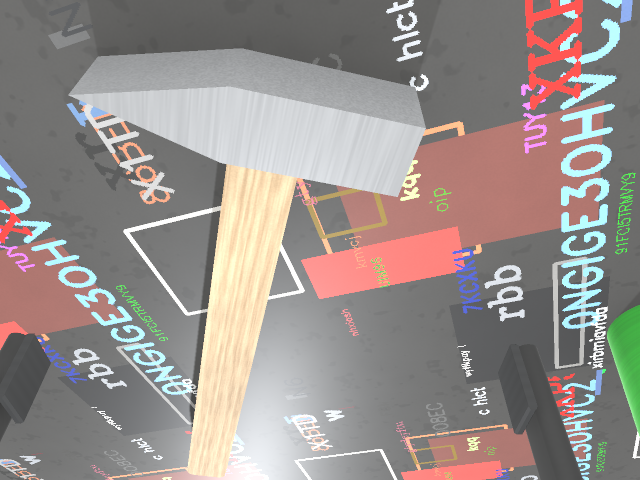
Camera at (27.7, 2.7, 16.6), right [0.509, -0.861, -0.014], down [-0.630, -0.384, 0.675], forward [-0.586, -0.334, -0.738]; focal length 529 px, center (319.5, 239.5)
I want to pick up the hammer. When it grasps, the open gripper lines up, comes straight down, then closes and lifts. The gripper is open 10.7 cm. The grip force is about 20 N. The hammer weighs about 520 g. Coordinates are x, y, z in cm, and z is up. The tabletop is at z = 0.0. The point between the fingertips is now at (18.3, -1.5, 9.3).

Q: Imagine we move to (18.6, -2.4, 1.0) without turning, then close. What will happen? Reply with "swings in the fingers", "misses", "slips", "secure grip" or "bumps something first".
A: secure grip
